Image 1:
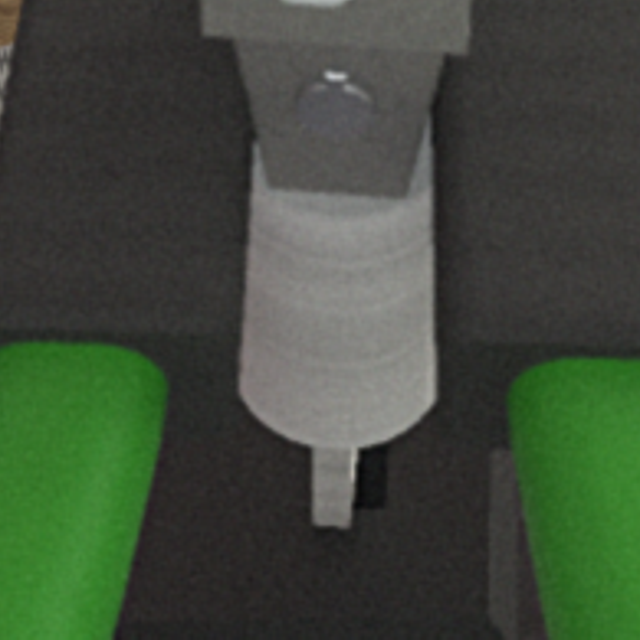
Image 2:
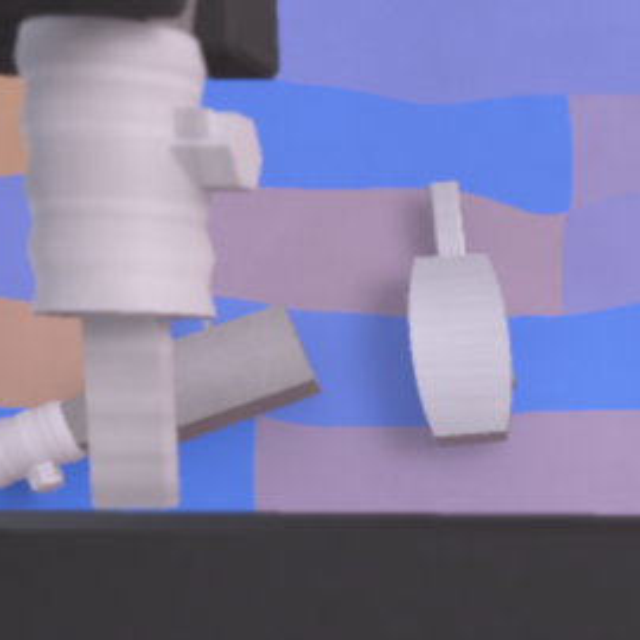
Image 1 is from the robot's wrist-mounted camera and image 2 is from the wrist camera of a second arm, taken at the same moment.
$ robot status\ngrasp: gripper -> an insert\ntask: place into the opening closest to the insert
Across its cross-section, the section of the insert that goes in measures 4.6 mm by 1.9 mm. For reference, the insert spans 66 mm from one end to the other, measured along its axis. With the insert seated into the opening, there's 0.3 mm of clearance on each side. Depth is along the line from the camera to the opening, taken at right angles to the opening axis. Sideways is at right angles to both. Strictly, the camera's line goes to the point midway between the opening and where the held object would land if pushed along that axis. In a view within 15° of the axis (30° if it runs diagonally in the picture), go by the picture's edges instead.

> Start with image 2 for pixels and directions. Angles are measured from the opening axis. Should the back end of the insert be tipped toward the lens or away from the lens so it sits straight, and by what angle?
Away from the lens, 10°
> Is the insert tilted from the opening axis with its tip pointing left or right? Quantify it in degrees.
5° right
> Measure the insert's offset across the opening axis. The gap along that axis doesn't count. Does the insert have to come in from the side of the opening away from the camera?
Yes
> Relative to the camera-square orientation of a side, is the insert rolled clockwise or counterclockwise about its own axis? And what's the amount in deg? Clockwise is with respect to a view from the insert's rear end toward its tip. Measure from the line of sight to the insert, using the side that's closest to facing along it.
25° clockwise
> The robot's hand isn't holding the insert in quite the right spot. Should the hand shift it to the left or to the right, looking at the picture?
It should shift it to the right.
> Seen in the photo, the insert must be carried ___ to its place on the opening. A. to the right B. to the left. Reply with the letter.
A
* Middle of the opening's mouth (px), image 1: (364, 464)
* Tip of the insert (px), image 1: (335, 488)
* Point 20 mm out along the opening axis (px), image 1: (294, 223)
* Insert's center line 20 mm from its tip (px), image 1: (340, 247)
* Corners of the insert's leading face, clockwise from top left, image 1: (321, 448), (356, 451), (349, 529), (313, 526)
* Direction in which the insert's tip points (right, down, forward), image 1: [0.00, 0.75, 0.66]
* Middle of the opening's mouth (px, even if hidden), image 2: (160, 523)
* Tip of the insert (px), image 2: (136, 507)
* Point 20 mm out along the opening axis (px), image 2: (171, 201)
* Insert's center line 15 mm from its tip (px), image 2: (123, 260)
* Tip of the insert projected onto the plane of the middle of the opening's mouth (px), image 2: (135, 525)
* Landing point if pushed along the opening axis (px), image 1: (338, 500)
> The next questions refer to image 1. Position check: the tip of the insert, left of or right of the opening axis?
Left
